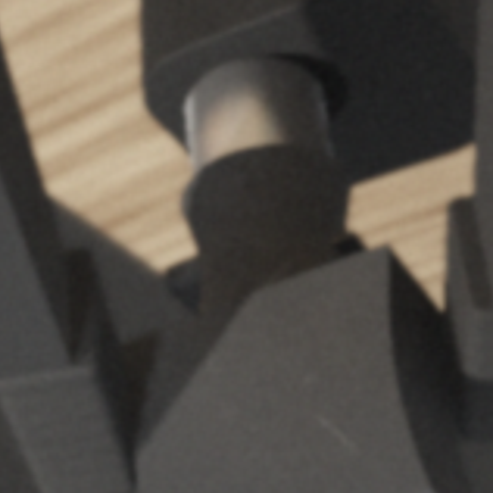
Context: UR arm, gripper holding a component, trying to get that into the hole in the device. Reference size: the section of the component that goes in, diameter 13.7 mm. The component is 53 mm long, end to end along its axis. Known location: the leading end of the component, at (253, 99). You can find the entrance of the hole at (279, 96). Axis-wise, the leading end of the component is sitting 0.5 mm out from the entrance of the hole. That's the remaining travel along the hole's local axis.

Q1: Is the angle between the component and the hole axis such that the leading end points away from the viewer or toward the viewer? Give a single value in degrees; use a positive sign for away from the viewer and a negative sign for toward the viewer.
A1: 2.0
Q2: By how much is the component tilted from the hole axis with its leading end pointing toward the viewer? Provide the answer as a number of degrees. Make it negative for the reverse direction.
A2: -2.0
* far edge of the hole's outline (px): (283, 138)
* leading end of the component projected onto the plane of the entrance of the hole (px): (253, 96)
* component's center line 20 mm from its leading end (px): (273, 257)
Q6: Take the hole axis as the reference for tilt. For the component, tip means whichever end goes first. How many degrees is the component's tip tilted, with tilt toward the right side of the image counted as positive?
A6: -1.8°
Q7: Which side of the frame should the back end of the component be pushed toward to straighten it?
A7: Left
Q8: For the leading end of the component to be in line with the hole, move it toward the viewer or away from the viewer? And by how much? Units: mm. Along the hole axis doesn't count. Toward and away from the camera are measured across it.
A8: 0.5 mm away
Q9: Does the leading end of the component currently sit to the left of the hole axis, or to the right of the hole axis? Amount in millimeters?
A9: 2.6 mm left
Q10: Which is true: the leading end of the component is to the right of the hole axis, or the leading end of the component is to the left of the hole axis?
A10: left
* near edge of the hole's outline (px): (276, 52)
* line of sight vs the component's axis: 49.0°
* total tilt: 2.7°
